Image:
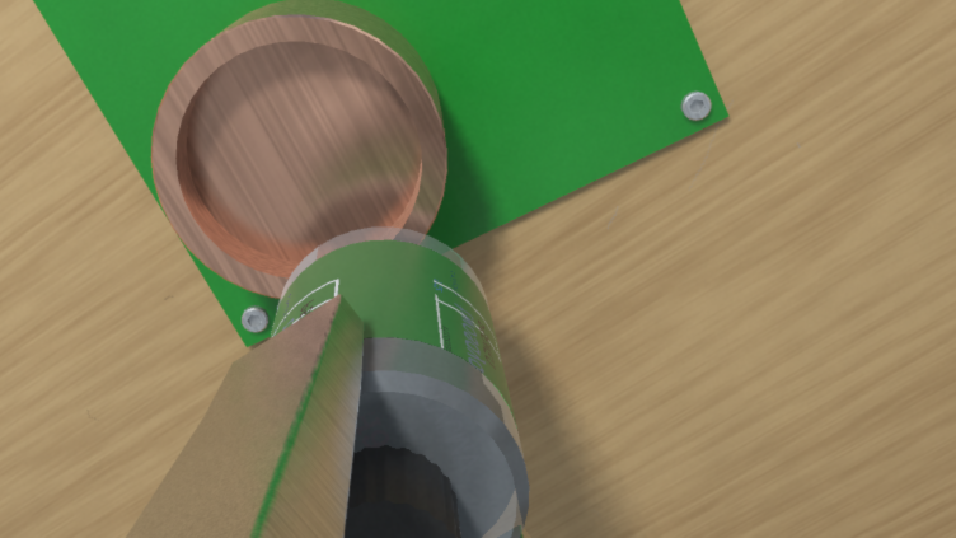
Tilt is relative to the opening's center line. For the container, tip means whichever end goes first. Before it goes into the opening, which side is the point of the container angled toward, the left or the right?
It's angled toward the left.

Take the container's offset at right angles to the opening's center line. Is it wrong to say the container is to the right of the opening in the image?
No

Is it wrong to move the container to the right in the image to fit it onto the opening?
Yes

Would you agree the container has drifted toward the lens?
No

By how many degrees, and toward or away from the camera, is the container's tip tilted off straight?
2 degrees, toward the camera.
